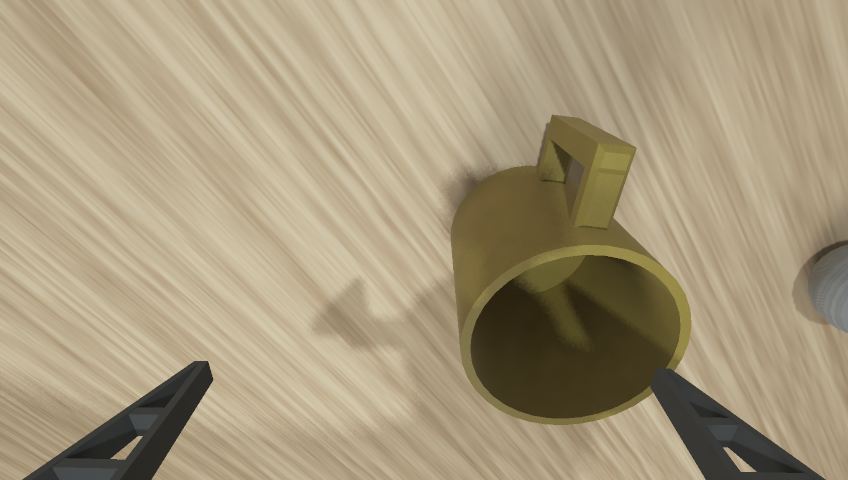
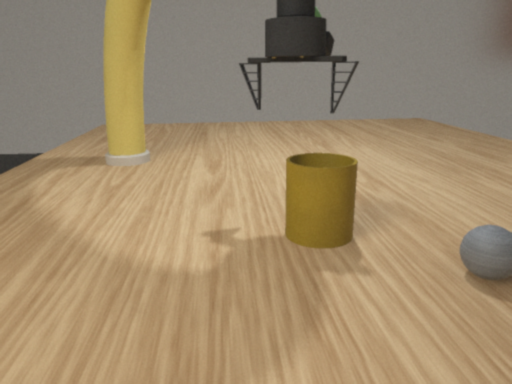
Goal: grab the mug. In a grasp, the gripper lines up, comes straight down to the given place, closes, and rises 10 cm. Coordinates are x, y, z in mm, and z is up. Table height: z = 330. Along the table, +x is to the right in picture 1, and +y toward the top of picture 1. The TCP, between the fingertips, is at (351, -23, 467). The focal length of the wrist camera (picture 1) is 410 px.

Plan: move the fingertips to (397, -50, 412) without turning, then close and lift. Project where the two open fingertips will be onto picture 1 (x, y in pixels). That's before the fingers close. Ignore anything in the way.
(429, 319) and (690, 322)

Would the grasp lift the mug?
Yes

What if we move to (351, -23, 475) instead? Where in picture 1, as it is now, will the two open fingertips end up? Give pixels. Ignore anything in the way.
(189, 402) and (674, 410)

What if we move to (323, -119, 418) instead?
(254, 460) and (475, 464)

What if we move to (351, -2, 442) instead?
(241, 230) and (624, 234)

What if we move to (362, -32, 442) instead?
(304, 329) and (644, 334)
